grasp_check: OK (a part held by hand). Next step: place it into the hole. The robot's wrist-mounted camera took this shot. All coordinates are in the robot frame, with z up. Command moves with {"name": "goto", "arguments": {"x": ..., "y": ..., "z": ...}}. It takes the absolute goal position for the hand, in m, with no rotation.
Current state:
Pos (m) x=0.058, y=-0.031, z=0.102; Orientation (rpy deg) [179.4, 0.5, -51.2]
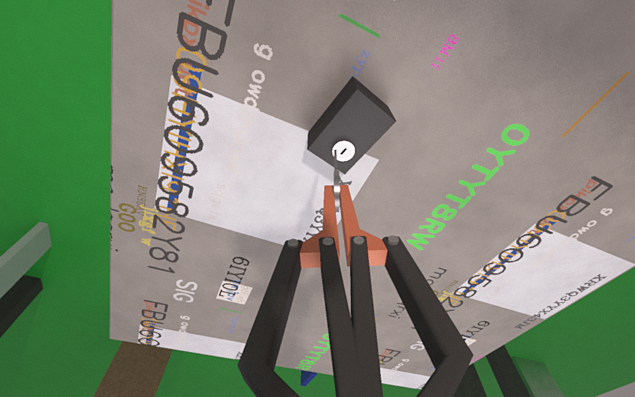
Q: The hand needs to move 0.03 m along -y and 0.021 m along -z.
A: {"name": "goto", "arguments": {"x": 0.058, "y": -0.061, "z": 0.081}}

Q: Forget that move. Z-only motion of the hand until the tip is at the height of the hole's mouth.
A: {"name": "goto", "arguments": {"x": 0.058, "y": -0.031, "z": 0.075}}

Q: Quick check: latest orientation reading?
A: [179.4, 0.5, -51.2]
